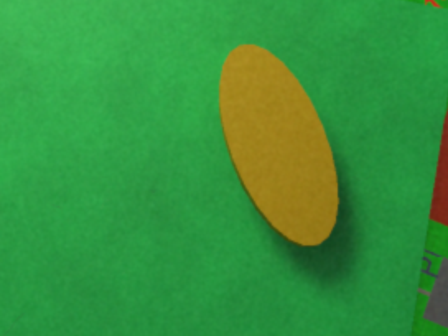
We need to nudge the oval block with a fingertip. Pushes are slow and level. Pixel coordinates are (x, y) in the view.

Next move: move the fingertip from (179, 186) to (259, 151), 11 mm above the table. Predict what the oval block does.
It slides along with almost no turn.

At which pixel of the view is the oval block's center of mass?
(276, 145)

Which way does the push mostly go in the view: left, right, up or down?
right
